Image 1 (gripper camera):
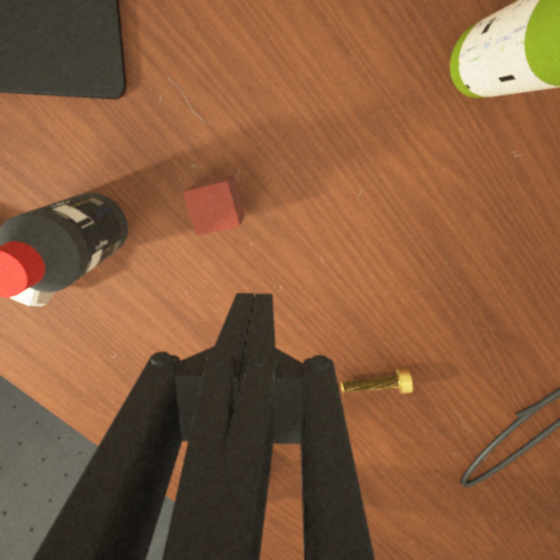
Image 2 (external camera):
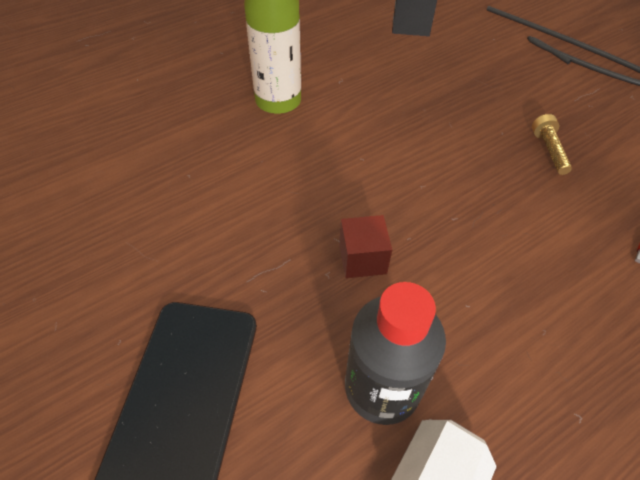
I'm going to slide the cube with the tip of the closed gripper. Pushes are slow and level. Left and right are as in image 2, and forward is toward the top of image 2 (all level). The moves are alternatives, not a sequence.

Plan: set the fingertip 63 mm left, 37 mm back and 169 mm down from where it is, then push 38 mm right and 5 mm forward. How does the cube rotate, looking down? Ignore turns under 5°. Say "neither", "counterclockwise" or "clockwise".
clockwise

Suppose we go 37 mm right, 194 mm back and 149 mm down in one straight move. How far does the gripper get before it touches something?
About 160 mm

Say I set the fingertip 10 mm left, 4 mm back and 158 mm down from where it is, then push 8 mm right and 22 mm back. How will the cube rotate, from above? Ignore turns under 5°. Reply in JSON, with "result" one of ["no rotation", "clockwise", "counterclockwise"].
{"result": "clockwise"}

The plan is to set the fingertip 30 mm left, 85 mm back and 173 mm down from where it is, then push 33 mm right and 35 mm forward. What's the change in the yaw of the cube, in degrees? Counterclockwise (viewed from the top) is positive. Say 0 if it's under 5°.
23

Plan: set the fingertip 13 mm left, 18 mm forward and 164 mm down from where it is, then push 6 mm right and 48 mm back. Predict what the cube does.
It slides, and turns clockwise by about 20° (seen from above).

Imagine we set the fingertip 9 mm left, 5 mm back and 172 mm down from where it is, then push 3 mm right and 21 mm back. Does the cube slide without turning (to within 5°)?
No.

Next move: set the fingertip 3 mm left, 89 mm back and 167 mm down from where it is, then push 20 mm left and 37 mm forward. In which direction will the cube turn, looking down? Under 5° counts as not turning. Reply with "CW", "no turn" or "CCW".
CW

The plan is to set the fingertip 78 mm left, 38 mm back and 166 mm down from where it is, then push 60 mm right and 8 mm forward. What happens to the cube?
It slides, and turns clockwise by about 30° (seen from above).
